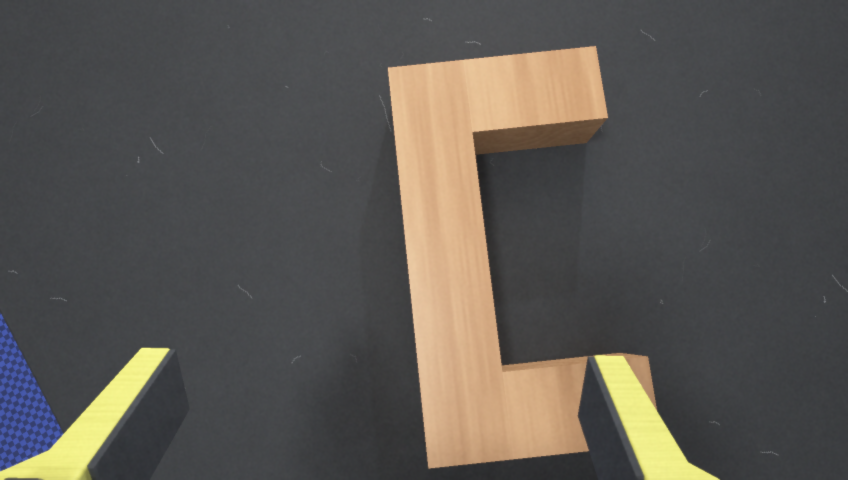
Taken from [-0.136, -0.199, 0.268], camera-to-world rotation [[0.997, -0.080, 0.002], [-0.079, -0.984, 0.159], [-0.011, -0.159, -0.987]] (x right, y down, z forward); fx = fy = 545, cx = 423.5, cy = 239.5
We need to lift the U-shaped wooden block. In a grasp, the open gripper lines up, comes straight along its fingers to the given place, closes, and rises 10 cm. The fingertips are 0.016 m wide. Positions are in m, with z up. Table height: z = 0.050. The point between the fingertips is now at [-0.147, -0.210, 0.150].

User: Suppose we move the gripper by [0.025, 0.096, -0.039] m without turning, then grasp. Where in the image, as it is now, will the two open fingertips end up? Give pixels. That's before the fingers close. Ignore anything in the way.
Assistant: [316, 44] and [587, 46]

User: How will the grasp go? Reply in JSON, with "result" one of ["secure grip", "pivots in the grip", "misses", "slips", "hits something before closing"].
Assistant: {"result": "misses"}

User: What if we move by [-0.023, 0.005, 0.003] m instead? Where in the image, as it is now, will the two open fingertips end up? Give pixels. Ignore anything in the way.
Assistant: [66, 367] and [472, 374]
